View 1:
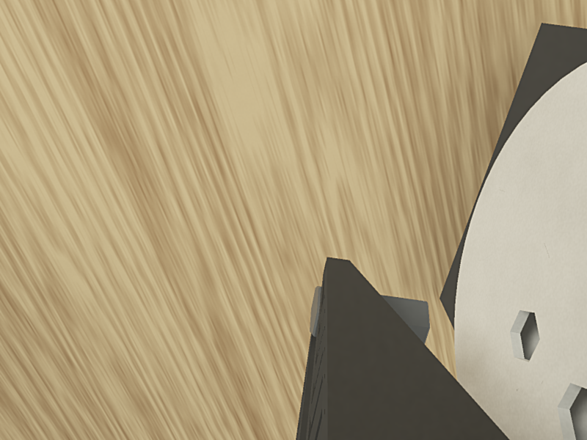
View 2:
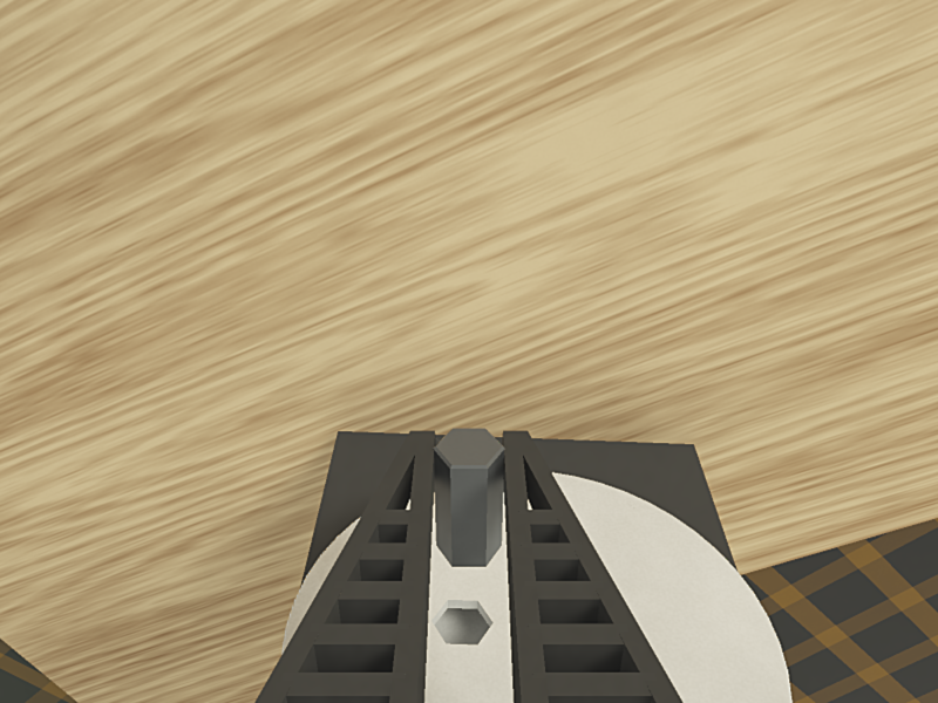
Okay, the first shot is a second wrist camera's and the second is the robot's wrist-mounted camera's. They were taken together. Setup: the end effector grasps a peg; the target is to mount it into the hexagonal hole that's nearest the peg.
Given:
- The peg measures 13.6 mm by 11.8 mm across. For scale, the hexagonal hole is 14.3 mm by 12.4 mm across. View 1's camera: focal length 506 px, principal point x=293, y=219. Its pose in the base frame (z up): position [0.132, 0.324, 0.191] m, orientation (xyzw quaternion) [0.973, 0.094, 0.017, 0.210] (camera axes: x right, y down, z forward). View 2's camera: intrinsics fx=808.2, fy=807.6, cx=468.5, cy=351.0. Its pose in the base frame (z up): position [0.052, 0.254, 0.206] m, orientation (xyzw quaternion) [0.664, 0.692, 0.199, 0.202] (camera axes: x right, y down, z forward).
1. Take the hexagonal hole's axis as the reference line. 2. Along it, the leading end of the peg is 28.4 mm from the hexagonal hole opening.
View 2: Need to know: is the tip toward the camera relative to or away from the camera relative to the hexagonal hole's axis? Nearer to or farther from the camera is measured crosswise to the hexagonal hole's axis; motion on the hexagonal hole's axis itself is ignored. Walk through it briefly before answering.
View 2: tip at x=469, y=547, hexagonal hole at x=462, y=621
View 1: tip at x=421, y=324, hexagonal hole at x=524, y=335
Let g be the gap along the axis, d the offset away from view 2's camera, and s the offset to the right in view 2
s ≈ 0.6 mm
In view 2 it looks 14.7 mm out along the axis: 0.62 g + 0.78 d = 14.7
In view 1 it looks 22.8 mm out along the axis: 0.87 g + 0.42 d - 0.28 s = 22.8
Solving: g = 28.1 mm, d = -3.5 mm
Answer: toward

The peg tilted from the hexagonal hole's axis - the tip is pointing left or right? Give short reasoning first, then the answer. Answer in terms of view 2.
Tip at x=469, y=547
20 mm back along its center line: x=469, y=473
If it were straight, that would be at x=472, y=473
The difference has a component of 3.7 px left
At about 5.18 px/mm, that's 3.7 / 5.18 = 0.7 mm
Its back end leans asin(0.7 / 20) = 2° that way, so its tip points right
Answer: right

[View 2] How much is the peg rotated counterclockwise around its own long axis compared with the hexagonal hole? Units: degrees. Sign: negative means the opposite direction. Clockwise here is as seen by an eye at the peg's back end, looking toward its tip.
1

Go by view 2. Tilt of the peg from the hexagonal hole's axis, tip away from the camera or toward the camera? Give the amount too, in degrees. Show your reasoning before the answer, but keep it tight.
Tip at x=469, y=547
20 mm back along its center line: x=469, y=473
If it were straight, that would be at x=472, y=473
The difference has a component of 0.2 px away from the camera
At about 3.47 px/mm, that's 0.2 / 3.47 = 0.1 mm
Its back end leans asin(0.1 / 20) = 0° that way
Answer: 0 degrees
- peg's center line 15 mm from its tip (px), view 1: x=361, y=316
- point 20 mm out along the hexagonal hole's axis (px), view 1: x=449, y=322
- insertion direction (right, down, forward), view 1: [0.98, 0.18, 0.07]
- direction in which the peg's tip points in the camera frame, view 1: [0.99, 0.15, 0.06]
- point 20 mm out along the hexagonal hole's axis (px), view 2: x=465, y=561
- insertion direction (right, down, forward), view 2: [-0.04, 0.84, 0.54]
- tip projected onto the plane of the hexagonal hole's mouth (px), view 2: x=464, y=636
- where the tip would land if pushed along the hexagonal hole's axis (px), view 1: x=531, y=343

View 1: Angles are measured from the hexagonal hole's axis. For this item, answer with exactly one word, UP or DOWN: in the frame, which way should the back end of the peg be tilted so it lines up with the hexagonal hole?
UP

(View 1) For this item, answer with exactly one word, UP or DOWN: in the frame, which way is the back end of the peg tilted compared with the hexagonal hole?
DOWN

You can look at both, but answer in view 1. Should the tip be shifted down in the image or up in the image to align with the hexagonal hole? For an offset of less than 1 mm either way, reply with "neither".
up

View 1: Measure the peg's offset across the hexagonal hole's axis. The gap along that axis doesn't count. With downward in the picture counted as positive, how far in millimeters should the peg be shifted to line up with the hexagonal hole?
-1.7 mm
